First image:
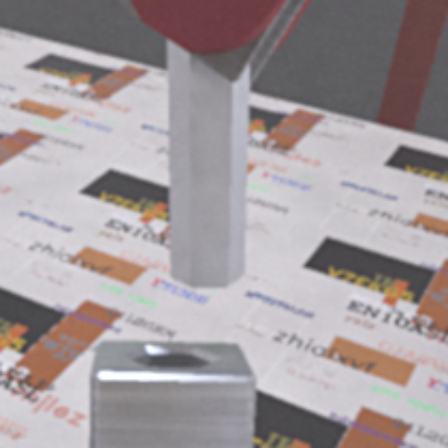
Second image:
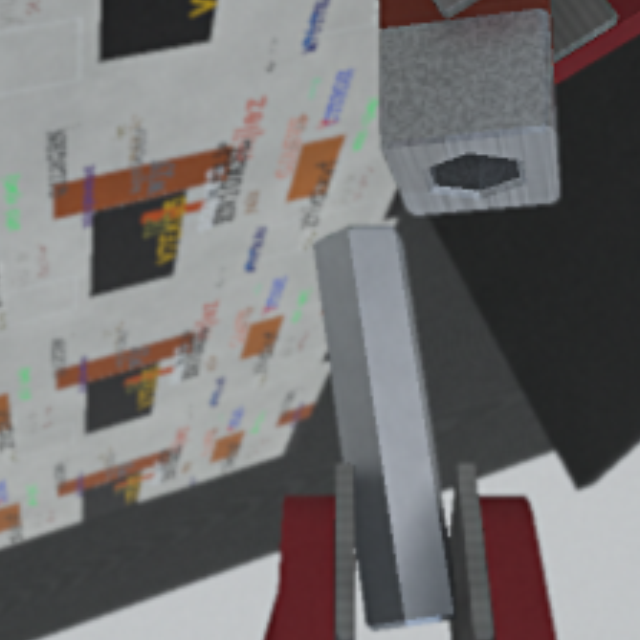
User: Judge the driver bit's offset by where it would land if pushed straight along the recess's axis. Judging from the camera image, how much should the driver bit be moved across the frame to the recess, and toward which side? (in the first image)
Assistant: 3.2 mm toward the left
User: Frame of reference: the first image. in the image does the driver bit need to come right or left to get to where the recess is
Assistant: left
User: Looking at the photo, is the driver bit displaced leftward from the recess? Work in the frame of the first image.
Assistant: No
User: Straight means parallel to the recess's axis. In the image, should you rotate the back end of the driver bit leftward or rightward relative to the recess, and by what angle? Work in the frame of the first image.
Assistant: Rightward, 3°
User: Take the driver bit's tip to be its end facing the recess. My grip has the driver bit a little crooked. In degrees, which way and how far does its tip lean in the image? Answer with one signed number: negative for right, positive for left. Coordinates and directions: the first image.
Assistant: -3°
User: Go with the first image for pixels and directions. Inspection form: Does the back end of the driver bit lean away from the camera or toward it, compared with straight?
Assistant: The back end leans 7° toward the camera.
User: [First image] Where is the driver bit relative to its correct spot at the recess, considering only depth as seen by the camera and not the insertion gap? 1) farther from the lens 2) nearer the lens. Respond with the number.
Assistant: 1
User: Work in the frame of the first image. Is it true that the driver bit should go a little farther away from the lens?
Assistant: No
